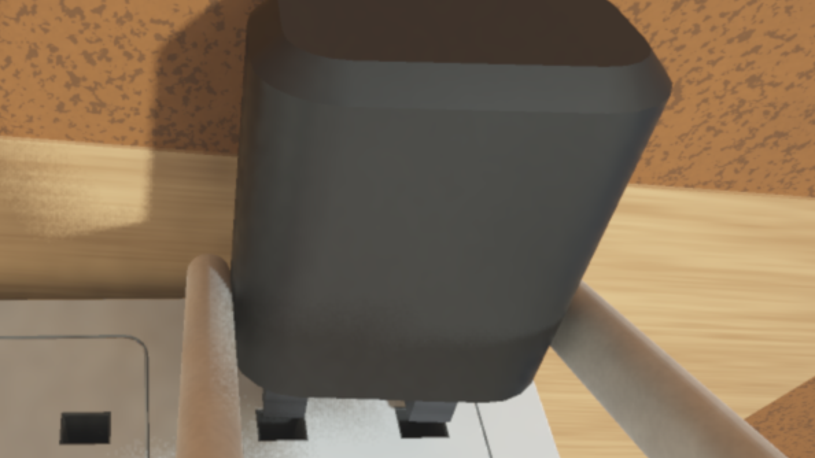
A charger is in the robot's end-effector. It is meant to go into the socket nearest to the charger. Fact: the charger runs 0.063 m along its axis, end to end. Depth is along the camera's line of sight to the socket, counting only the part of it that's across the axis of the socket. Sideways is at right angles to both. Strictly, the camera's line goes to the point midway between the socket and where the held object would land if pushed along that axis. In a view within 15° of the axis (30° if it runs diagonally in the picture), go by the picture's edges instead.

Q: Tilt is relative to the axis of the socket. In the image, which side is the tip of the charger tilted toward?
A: Right

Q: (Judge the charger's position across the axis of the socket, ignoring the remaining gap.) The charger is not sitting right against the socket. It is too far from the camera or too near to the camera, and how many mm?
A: Too far from the camera, by 1.1 mm.

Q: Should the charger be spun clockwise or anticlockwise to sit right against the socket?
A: anticlockwise

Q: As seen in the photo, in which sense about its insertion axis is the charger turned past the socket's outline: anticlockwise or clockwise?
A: clockwise

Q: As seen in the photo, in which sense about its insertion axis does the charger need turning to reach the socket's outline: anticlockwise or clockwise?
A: anticlockwise

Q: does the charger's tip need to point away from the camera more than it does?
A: yes

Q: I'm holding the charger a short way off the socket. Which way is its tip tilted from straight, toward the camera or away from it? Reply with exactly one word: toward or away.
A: toward
